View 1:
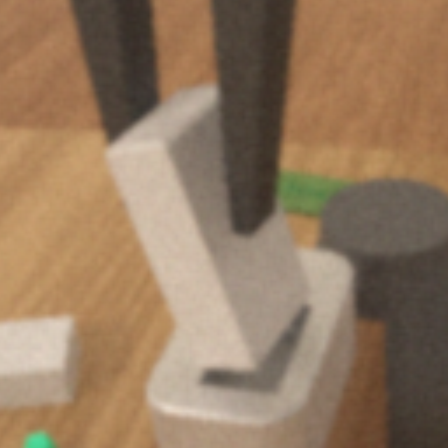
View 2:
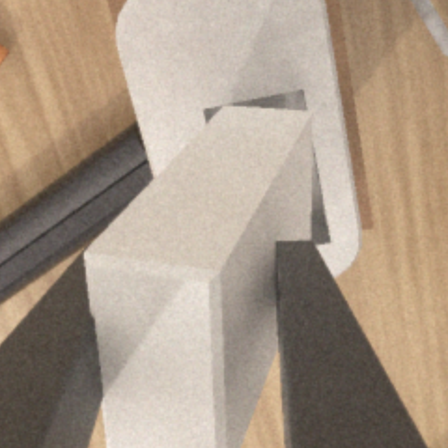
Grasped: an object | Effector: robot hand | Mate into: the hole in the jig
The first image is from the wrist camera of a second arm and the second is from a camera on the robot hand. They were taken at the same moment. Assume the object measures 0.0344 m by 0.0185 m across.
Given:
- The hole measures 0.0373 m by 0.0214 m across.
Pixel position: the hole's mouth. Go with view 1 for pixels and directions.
(257, 343)

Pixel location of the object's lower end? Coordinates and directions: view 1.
(257, 332)

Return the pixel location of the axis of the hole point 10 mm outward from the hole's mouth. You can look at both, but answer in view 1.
(254, 314)

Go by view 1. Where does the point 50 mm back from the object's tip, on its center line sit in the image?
(192, 167)

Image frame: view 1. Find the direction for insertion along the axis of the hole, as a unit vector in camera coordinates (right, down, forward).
[0.02, 0.76, 0.64]

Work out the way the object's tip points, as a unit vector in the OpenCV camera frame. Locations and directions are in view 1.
[0.27, 0.81, 0.52]

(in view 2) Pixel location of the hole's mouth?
(269, 178)

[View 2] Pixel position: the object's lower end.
(269, 183)

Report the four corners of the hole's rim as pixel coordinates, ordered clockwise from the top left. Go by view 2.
(202, 109), (303, 89), (331, 242), (239, 259)

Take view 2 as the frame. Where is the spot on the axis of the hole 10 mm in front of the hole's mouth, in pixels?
(271, 199)

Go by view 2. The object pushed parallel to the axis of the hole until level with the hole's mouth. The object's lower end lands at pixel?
(269, 176)

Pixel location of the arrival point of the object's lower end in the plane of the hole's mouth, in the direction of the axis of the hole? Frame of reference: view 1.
(258, 342)

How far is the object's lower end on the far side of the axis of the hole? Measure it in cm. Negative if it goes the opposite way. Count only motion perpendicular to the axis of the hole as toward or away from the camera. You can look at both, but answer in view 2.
-0.05

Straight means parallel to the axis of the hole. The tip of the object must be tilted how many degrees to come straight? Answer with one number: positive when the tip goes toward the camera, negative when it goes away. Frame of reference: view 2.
+2.3°

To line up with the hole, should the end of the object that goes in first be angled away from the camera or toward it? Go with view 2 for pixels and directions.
toward

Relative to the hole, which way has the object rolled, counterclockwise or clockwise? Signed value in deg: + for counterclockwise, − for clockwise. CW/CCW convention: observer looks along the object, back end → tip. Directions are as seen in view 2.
-10.5

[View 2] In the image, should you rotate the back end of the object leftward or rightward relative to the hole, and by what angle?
Rightward, 15.9°
